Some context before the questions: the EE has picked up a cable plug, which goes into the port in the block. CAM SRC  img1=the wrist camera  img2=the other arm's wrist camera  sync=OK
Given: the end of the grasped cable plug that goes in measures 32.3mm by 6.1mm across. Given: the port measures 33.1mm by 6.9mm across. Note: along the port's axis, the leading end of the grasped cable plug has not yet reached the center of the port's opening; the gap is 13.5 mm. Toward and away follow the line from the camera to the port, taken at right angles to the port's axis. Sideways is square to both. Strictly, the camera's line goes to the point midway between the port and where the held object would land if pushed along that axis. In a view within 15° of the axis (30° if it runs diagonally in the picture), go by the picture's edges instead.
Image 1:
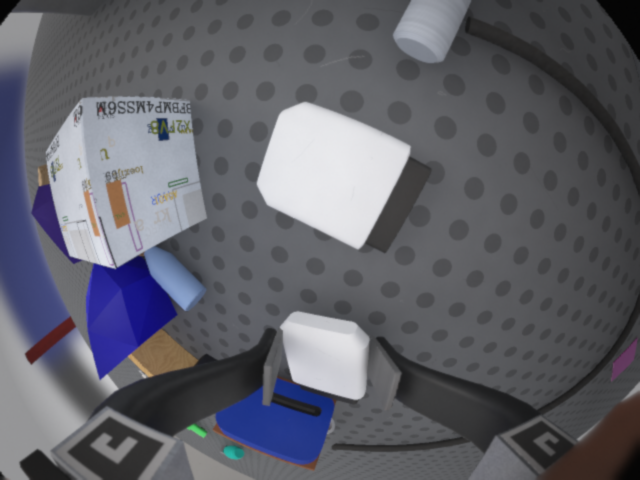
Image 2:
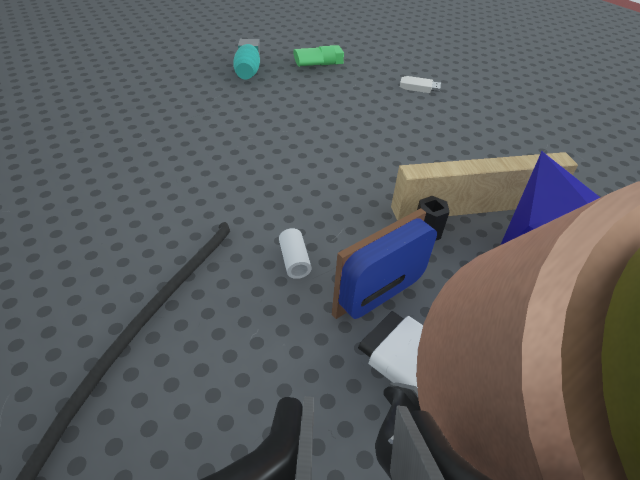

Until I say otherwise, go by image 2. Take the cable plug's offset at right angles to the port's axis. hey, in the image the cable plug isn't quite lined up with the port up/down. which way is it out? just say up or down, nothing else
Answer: down

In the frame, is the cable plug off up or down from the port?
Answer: down

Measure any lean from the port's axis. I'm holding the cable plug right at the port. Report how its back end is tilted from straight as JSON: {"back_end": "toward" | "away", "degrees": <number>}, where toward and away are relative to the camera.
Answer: {"back_end": "away", "degrees": 8}

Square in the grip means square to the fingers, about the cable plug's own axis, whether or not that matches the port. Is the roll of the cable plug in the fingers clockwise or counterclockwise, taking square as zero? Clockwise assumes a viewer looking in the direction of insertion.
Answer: clockwise

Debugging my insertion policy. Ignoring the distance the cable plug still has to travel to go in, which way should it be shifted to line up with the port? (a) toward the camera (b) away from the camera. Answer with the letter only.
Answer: b

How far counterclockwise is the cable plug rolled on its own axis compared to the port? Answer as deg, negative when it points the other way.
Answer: -9

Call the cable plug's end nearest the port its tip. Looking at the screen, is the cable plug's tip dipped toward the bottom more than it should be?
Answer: Yes

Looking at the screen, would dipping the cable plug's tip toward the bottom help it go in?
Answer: No

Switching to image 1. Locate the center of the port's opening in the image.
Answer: x=292, y=404

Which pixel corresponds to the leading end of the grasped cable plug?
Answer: x=328, y=393

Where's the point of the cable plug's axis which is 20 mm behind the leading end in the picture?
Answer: x=326, y=370

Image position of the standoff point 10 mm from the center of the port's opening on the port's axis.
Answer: x=293, y=396

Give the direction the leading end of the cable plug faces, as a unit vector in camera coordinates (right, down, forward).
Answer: [0.11, 0.93, 0.36]

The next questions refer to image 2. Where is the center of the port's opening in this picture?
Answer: x=383, y=290

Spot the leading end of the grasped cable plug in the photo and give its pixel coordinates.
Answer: x=375, y=328

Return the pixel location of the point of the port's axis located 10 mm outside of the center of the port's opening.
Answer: x=396, y=302

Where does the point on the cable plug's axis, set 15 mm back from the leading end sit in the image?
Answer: x=399, y=345

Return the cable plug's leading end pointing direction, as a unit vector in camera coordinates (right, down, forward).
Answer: [-0.76, -0.50, 0.42]

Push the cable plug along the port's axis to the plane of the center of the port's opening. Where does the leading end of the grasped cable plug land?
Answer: x=359, y=311

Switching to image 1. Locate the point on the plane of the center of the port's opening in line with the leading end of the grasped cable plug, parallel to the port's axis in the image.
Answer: x=325, y=403
